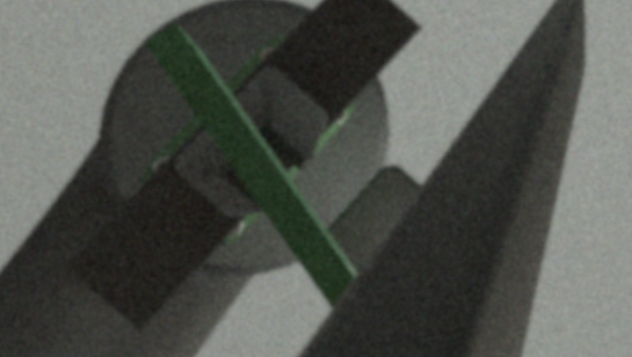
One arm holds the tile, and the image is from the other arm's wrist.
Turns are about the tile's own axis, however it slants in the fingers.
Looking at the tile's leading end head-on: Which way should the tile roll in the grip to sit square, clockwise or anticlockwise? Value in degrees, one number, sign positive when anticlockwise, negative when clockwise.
13
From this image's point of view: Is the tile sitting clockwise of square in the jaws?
Yes
